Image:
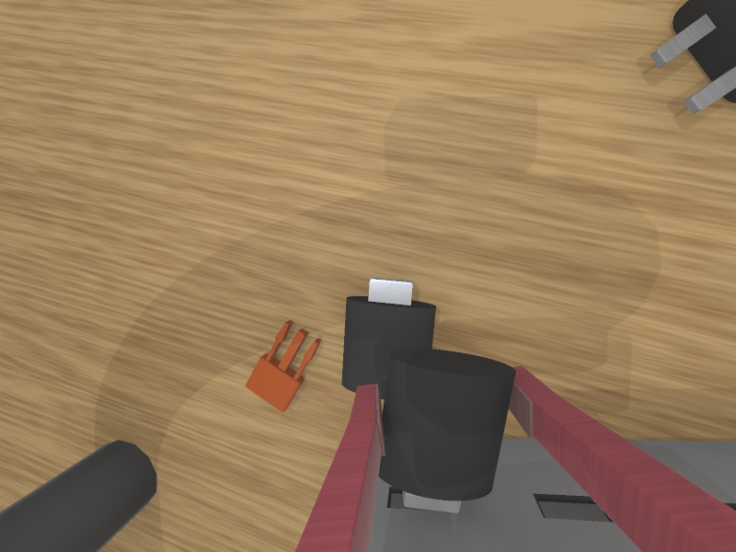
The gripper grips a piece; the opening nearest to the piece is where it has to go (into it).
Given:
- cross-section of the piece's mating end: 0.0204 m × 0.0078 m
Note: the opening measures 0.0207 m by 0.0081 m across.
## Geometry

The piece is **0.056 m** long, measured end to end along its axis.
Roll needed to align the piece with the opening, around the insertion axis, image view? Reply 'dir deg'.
cw 9
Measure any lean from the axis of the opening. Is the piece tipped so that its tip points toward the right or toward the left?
Its tip points toward the left.
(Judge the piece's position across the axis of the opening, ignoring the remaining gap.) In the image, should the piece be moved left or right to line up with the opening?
Left
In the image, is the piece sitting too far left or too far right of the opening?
Right
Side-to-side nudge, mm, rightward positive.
-5 mm
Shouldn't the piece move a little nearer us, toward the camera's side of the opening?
No
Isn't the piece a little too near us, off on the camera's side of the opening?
Yes
